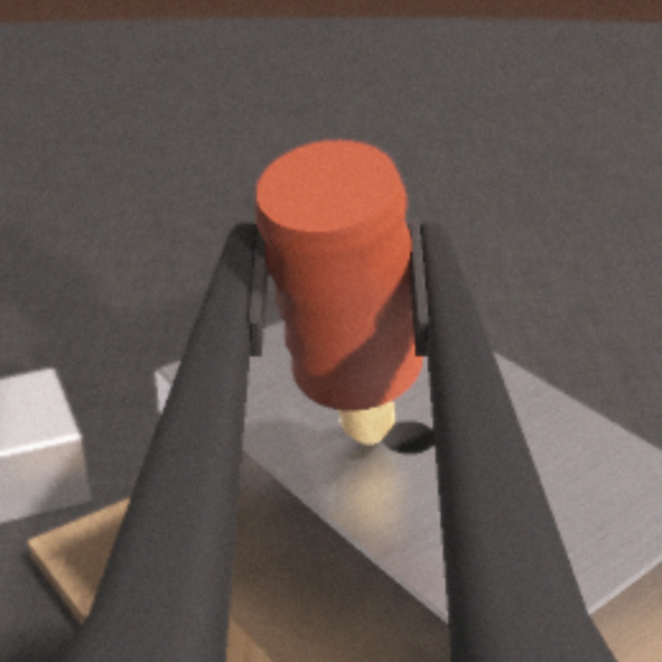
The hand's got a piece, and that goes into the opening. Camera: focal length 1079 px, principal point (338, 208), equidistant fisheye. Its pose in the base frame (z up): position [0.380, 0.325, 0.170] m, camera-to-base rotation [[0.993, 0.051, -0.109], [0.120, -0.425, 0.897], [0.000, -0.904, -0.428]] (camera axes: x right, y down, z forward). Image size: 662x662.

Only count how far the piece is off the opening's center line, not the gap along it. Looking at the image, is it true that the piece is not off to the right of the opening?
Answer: Yes
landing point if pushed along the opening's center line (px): (369, 440)
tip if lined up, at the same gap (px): (409, 429)
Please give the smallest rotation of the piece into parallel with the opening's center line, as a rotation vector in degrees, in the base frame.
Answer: [-16, 5, 0]
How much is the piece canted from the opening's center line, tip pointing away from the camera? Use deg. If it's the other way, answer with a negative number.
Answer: +15
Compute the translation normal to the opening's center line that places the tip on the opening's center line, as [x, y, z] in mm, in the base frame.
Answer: [5.7, 1.3, 0.0]
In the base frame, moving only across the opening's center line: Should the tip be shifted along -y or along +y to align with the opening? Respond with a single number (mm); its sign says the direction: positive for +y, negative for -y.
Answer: +1.3
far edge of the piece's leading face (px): (369, 419)
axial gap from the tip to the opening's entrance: 1.5 mm
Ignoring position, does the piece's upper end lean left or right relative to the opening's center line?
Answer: left
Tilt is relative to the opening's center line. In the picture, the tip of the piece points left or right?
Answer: right
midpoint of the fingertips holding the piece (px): (338, 237)
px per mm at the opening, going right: 6.7
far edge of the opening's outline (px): (408, 420)
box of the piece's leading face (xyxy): [353, 419, 385, 444]
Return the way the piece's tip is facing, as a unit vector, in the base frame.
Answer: [0.09, 0.27, -0.96]
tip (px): (369, 431)
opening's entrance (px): (408, 437)
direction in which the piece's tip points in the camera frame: [0.13, 0.76, 0.64]
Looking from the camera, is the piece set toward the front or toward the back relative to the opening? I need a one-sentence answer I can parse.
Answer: It is set toward the front.
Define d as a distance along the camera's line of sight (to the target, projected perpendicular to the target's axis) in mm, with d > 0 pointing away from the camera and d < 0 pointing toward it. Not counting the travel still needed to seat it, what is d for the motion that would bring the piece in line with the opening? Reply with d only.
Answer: 1.0
